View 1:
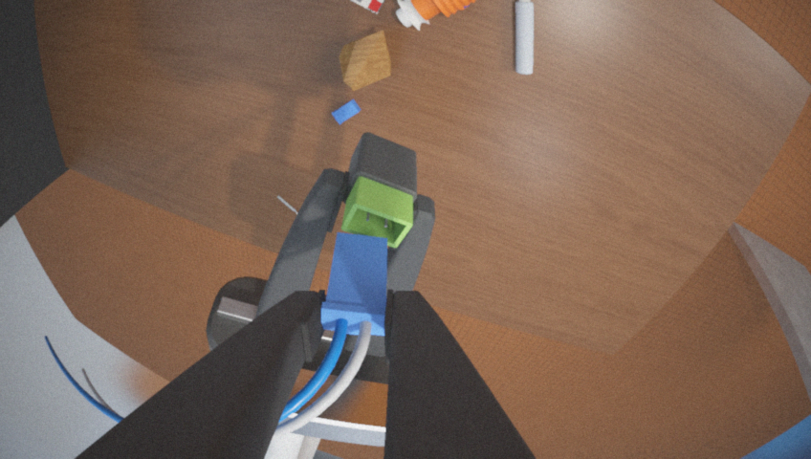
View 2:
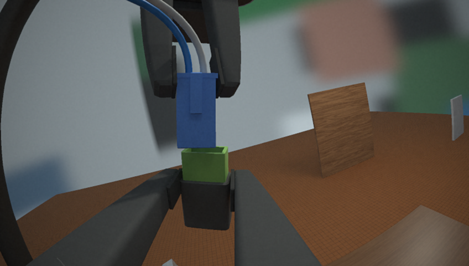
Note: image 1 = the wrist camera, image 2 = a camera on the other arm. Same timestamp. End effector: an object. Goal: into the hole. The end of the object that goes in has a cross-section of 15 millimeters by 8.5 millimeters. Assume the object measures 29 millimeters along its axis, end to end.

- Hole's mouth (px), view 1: (376, 226)
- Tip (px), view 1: (361, 245)
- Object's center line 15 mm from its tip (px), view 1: (357, 281)
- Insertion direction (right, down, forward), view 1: [0.02, -0.72, 0.69]
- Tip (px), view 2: (196, 146)
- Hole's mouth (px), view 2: (205, 149)
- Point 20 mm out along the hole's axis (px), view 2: (204, 102)
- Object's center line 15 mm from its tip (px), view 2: (196, 109)
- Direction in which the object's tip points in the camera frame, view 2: [0.00, 1.00, 0.08]
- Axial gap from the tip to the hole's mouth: 2.8 mm
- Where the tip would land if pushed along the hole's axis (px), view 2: (196, 153)
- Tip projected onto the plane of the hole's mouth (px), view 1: (361, 238)
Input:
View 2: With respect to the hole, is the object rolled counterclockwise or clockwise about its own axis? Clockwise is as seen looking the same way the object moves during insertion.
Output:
Counterclockwise
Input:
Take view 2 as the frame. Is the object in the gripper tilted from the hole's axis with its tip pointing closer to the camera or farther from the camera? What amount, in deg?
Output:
6.4° closer
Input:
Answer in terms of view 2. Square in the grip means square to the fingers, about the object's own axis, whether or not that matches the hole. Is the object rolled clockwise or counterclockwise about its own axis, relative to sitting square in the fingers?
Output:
Clockwise
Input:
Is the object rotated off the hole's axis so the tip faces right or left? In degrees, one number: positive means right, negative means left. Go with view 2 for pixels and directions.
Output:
-0.9
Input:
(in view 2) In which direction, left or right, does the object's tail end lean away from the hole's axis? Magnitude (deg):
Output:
0.9° right
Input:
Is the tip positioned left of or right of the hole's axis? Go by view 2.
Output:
Left
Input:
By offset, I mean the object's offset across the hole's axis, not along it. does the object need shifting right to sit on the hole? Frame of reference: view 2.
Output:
yes
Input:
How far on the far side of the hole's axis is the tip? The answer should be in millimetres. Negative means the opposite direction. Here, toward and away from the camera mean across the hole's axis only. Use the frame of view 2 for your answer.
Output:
-6.0
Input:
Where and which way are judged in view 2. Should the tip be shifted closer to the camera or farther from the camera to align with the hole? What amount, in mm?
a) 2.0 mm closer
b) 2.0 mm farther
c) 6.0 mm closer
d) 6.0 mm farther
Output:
d
